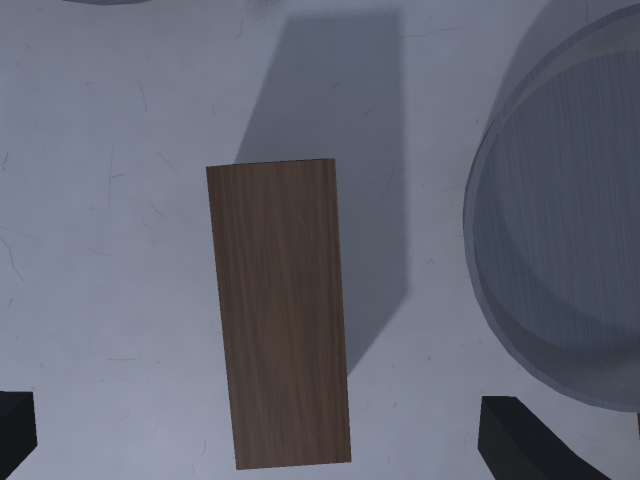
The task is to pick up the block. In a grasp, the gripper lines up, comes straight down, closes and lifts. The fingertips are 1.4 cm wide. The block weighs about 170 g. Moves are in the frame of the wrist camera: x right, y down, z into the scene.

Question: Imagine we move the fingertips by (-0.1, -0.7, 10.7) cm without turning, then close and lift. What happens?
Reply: It's held firmly, and lifts cleanly.
